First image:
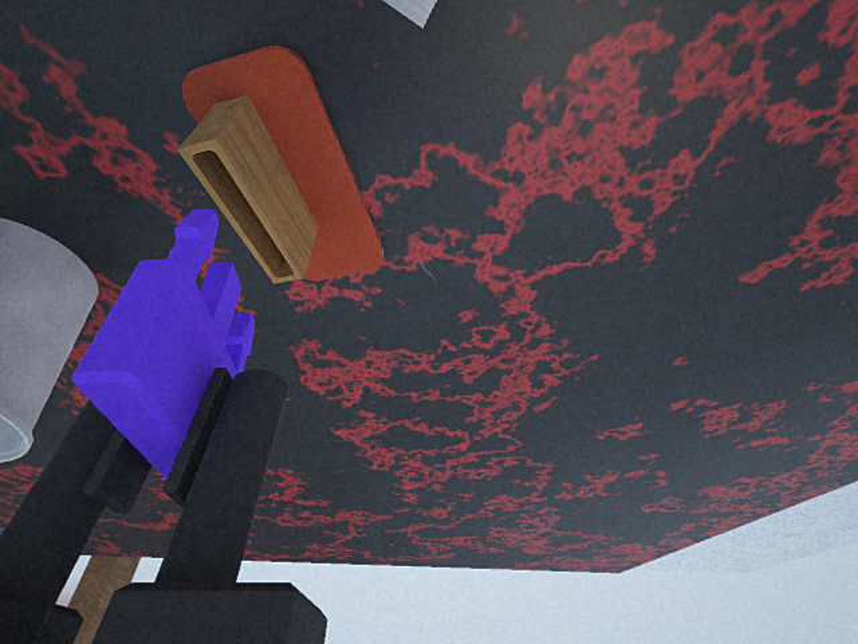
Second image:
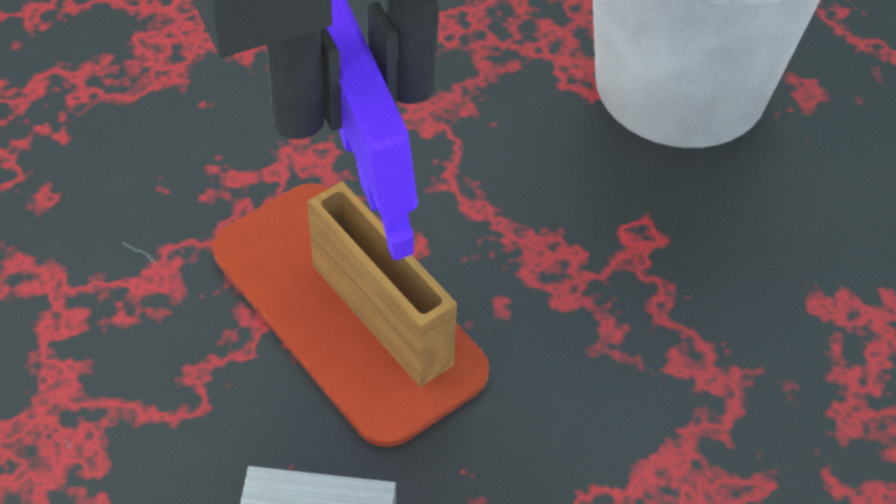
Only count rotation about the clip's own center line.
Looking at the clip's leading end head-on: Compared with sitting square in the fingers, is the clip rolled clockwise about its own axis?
no
